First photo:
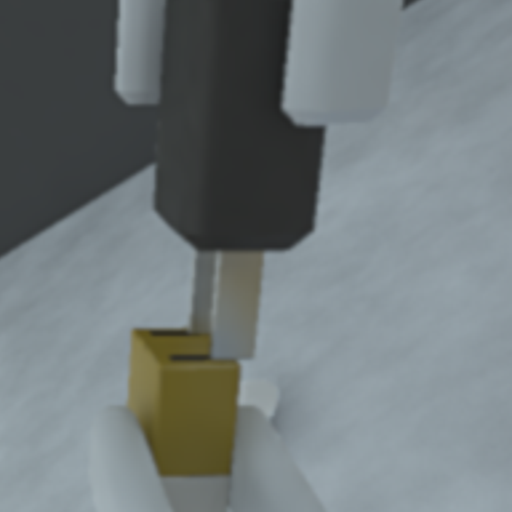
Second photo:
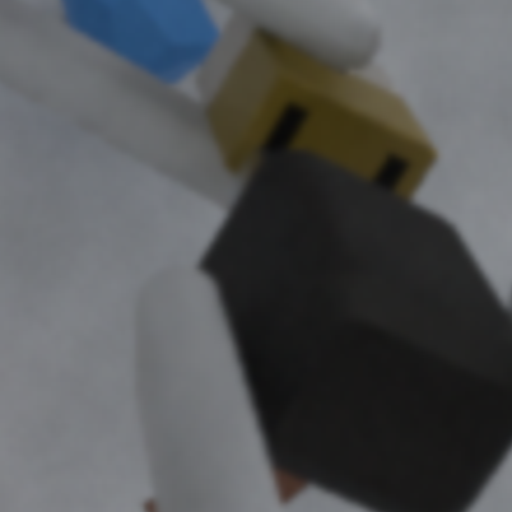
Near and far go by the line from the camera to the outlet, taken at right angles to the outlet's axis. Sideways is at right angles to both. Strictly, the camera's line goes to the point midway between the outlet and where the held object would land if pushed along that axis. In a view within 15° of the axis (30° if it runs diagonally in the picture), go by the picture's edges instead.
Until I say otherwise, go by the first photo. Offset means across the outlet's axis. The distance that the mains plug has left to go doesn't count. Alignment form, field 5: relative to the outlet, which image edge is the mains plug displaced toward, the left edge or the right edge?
Right edge

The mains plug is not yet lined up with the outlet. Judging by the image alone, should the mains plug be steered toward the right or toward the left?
Toward the left

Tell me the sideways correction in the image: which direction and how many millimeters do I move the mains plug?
Left, 5.2 mm
